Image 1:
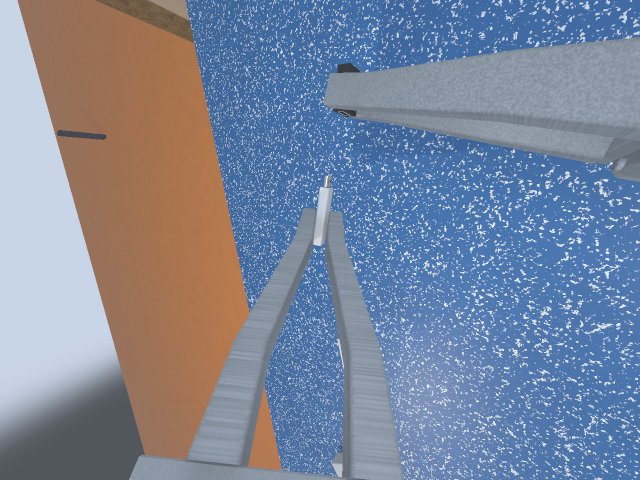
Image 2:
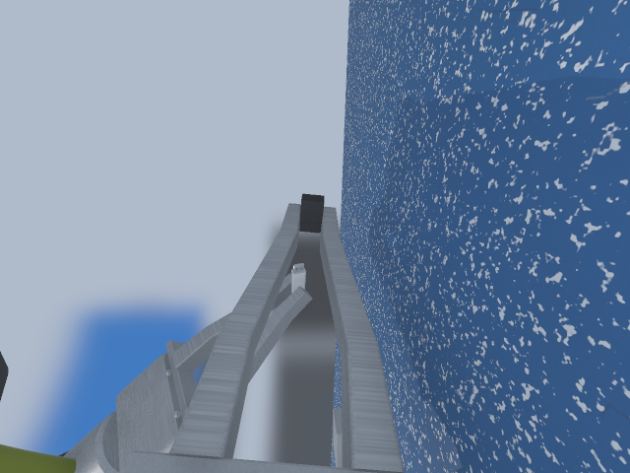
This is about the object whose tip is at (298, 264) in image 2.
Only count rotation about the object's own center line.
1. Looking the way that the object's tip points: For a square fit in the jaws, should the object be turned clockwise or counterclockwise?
Clockwise
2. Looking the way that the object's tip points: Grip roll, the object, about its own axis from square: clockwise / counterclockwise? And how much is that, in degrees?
17.2° counterclockwise
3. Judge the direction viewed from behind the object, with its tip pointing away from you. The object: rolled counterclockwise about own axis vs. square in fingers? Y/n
Yes
